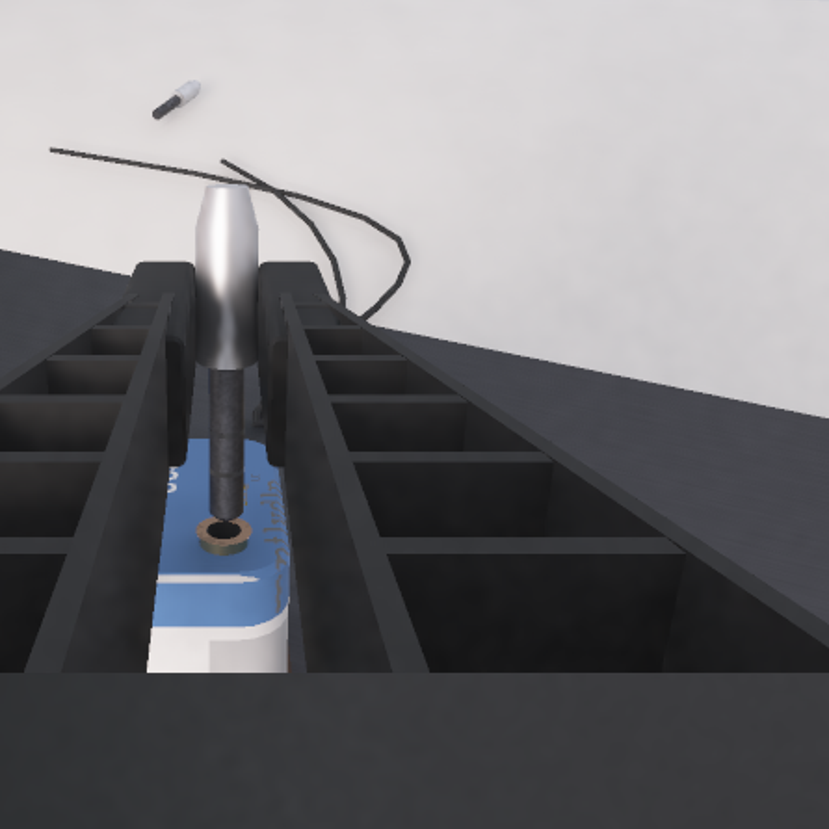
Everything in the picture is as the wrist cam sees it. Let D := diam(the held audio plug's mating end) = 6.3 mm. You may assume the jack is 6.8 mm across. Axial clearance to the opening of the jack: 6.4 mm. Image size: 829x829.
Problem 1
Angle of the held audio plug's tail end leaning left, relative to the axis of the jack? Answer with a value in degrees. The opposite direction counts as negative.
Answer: 0
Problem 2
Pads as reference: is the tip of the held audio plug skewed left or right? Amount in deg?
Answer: 0°
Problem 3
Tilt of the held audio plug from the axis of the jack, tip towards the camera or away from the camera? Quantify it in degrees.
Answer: 0°
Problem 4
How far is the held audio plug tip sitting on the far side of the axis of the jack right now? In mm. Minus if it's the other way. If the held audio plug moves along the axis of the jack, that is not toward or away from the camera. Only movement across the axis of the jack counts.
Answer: -5.7
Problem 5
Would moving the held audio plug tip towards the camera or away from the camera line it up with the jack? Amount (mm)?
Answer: 5.7 mm away
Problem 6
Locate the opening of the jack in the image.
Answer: [223, 530]
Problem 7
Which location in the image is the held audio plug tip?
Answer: [226, 515]
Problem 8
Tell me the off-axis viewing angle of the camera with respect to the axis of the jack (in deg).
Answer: 60
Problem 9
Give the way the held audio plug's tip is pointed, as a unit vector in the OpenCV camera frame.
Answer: [0.00, 0.96, 0.27]
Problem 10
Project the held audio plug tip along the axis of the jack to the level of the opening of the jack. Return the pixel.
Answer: [226, 545]
